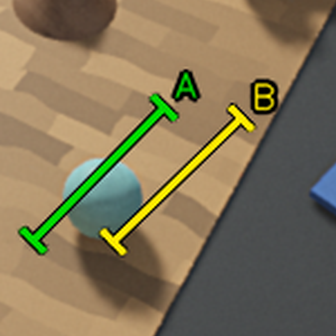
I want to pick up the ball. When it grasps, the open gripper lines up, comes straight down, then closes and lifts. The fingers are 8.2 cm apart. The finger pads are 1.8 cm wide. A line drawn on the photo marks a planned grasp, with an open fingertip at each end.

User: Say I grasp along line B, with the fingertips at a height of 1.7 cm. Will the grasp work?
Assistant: No
